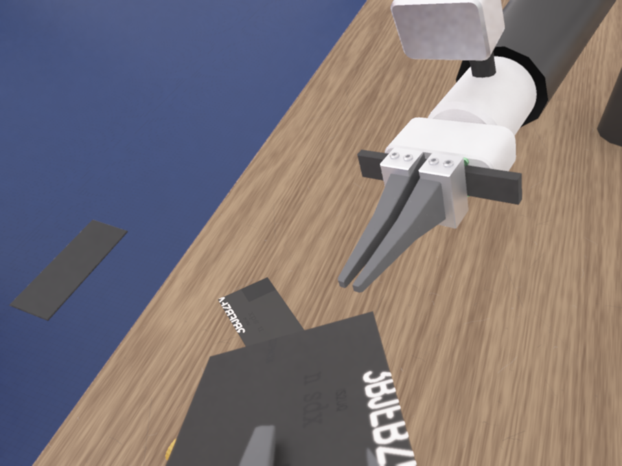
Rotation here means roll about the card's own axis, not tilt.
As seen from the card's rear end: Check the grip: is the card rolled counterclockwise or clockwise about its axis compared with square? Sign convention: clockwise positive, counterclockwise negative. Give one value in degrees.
-16

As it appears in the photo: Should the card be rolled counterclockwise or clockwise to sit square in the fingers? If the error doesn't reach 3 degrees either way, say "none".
Clockwise

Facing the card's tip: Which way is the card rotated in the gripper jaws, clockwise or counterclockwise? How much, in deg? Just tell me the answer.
16 degrees clockwise

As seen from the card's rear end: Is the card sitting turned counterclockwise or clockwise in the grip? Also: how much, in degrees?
16 degrees counterclockwise
